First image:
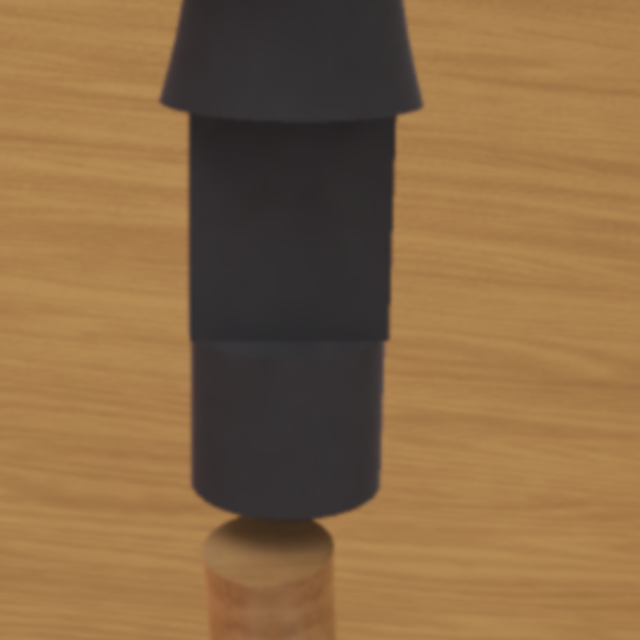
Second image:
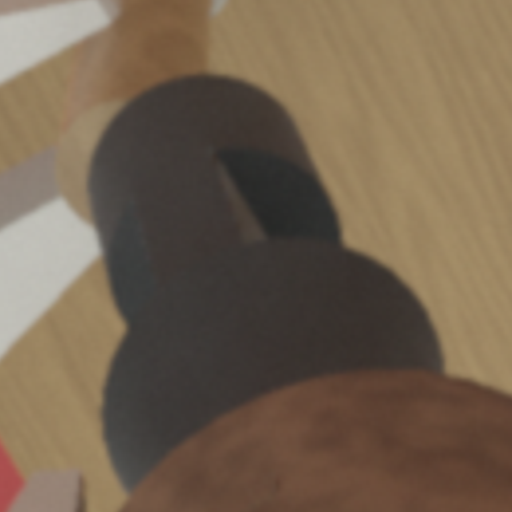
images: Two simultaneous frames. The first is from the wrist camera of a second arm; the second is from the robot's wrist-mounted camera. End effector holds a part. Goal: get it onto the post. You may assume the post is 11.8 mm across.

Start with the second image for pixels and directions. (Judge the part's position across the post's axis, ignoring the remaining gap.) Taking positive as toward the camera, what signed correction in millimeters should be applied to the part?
-1.3 mm

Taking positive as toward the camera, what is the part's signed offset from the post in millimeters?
+1.3 mm

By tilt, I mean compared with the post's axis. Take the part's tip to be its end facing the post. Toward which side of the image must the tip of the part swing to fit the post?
Right

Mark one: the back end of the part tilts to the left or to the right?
right

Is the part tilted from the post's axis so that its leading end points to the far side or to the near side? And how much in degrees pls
far side, 2 deg

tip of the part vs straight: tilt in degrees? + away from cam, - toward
+2°

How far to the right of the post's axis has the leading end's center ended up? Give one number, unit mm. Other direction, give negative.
5.4
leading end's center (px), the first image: [285, 483]
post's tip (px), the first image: [267, 547]
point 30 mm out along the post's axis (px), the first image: [249, 237]
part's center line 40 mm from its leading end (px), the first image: [292, 47]
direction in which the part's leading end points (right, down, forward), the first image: [-0.02, 0.97, 0.25]
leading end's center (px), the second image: [197, 176]
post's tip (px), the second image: [129, 168]
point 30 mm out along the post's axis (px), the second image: [108, 357]
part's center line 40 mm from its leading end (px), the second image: [288, 434]
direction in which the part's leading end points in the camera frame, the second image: [-0.22, -0.24, 0.95]
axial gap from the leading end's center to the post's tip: 3.3 mm
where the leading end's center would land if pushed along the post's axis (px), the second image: [198, 158]
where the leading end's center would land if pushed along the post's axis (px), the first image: [287, 514]
